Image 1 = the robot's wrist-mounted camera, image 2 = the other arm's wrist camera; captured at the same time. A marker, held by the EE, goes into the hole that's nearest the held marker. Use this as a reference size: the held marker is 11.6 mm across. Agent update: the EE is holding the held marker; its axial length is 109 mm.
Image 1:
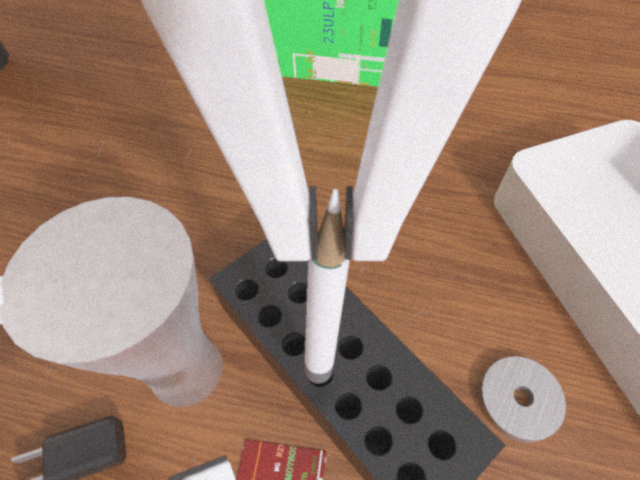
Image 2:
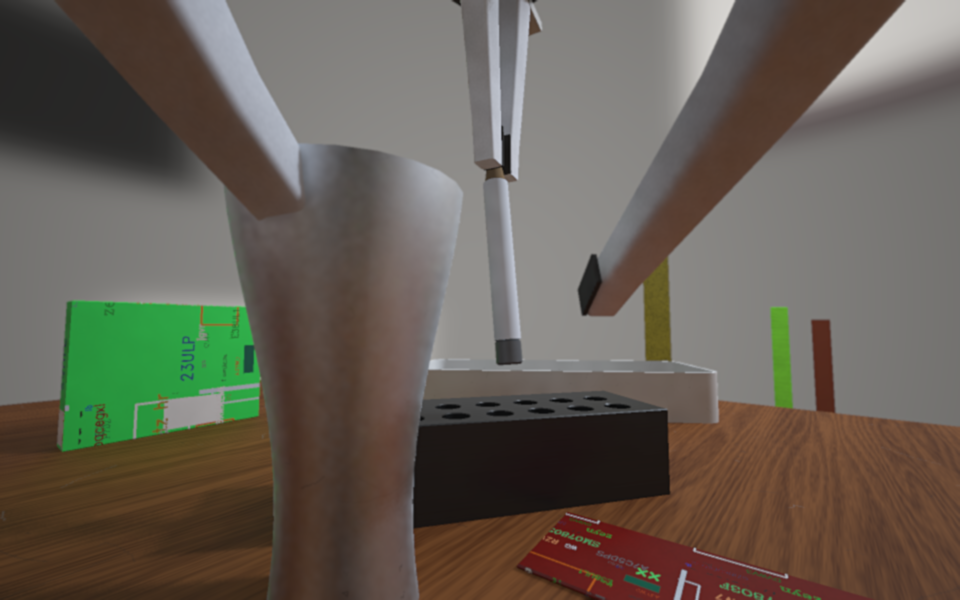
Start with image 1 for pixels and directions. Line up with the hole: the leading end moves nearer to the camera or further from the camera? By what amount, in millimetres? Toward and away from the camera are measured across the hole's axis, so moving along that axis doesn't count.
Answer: further, 4.8 mm

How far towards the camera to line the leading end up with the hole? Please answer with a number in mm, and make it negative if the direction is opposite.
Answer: -4.8

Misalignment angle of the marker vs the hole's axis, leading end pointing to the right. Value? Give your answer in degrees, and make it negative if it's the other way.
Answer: -4

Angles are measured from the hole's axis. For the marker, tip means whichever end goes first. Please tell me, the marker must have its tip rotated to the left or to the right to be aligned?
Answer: To the right.

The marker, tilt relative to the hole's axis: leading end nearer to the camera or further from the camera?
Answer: nearer

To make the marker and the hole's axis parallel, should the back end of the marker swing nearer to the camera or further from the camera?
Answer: nearer
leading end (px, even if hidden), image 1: (318,370)
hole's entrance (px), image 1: (320,373)
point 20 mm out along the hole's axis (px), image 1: (319,360)
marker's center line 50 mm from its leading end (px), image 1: (323,312)
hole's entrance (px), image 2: (499,413)
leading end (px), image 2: (509,364)
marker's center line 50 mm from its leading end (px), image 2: (500,254)
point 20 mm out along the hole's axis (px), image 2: (499,367)
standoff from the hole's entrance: 21.3 mm
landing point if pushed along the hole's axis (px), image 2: (509,414)
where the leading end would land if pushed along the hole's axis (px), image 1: (319,384)

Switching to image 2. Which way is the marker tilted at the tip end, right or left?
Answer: Right

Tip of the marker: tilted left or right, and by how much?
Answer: Right by 4°
